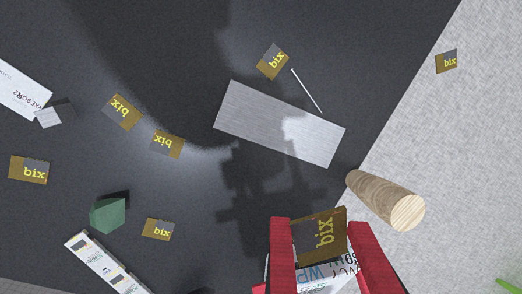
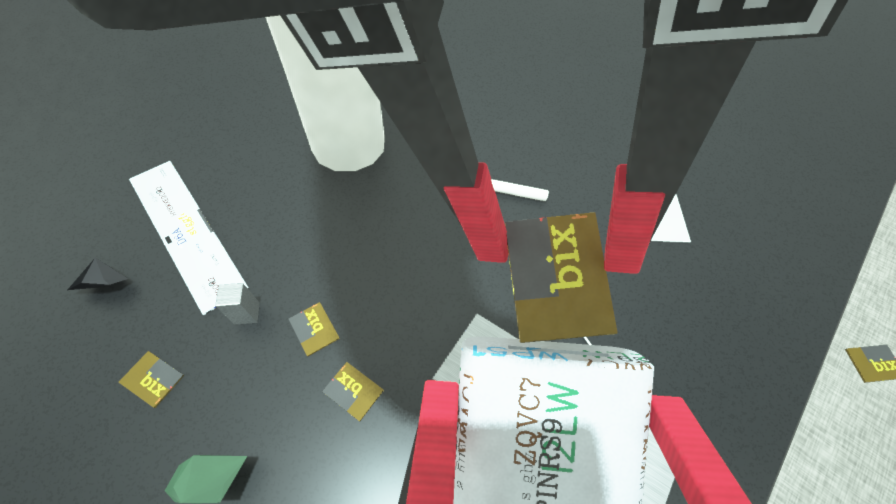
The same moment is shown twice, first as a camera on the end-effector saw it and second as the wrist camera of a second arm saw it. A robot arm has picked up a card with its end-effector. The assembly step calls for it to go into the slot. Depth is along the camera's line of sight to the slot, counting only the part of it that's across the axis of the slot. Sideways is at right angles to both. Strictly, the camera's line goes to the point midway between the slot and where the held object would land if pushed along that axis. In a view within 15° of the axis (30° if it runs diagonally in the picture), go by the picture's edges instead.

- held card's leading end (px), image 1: (322,258)
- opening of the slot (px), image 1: (317,261)
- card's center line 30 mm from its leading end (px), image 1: (317,218)
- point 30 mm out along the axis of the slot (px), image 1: (331,237)
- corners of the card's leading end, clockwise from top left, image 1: (298,263), (345,249), (347,253), (299,267)
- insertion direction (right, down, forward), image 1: [-0.02, 0.66, 0.75]
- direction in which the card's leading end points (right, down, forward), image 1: [0.21, 0.80, 0.56]
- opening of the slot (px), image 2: (558,351)
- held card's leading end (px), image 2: (568,338)
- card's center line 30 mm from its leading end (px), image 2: (550,224)
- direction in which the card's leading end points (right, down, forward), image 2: [0.09, 0.96, -0.25]
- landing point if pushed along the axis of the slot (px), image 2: (567,352)
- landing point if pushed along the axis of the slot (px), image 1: (321,260)
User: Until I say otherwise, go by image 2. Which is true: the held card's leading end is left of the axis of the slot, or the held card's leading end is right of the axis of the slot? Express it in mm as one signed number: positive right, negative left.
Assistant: +2
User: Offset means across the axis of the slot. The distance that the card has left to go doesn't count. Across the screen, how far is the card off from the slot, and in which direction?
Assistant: 2 mm to the right
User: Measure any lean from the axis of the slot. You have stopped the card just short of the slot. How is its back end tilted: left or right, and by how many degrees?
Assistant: Left, 13°
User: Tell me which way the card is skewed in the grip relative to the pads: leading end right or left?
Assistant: right
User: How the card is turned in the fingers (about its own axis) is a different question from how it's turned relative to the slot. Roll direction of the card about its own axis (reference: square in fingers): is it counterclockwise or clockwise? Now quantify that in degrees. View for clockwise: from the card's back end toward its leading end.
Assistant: counterclockwise, 14 deg
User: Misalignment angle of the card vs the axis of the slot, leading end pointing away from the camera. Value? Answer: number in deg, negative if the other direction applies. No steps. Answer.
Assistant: -14
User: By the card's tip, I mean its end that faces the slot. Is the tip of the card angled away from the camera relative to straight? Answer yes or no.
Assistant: no
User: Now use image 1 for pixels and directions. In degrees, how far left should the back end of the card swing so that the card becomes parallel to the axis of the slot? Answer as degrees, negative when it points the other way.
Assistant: -19
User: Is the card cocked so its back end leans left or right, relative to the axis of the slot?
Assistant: left
